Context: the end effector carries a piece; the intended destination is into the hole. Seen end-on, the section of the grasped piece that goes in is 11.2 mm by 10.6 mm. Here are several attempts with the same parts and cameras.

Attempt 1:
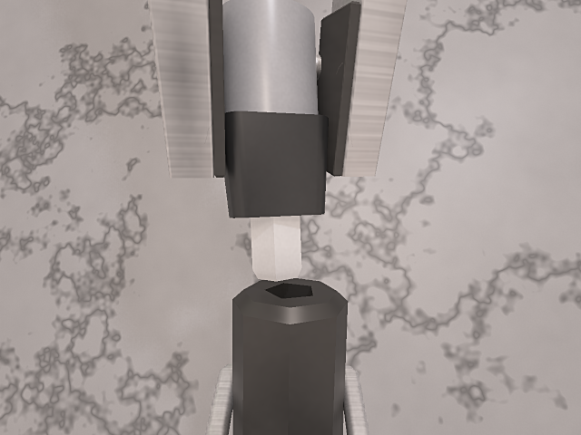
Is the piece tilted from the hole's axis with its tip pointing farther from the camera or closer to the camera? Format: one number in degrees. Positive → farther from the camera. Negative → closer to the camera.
-4
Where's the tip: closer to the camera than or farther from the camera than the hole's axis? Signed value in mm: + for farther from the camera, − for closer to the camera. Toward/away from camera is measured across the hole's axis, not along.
0
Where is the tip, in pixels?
(278, 276)

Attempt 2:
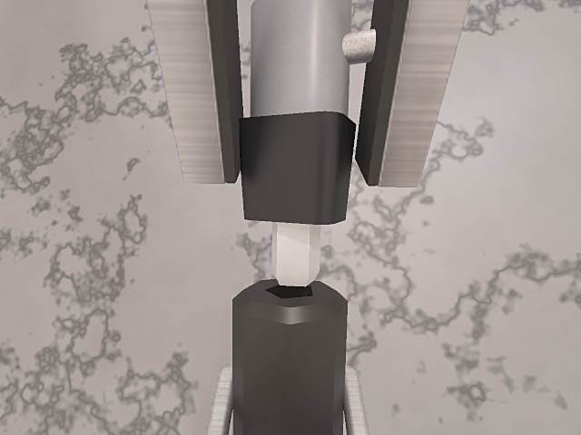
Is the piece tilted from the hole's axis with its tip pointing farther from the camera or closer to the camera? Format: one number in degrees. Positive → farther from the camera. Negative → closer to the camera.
0
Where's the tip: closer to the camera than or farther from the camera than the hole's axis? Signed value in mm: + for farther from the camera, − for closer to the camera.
-1
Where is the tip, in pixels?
(294, 280)
